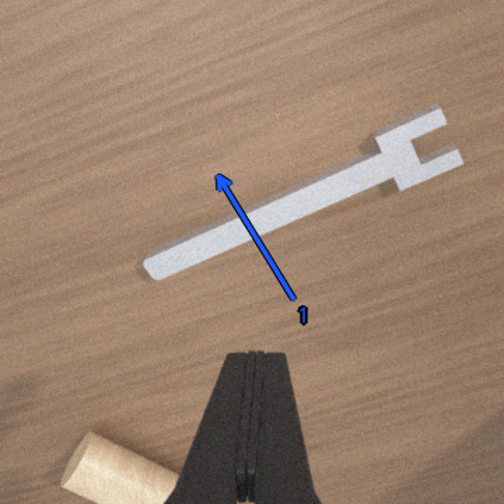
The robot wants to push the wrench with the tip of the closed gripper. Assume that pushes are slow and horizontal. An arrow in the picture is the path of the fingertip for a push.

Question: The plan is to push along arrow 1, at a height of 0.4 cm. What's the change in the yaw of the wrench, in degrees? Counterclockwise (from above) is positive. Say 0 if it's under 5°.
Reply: -27

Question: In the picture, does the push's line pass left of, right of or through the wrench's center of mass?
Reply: Left of it

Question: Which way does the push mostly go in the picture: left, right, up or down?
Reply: up
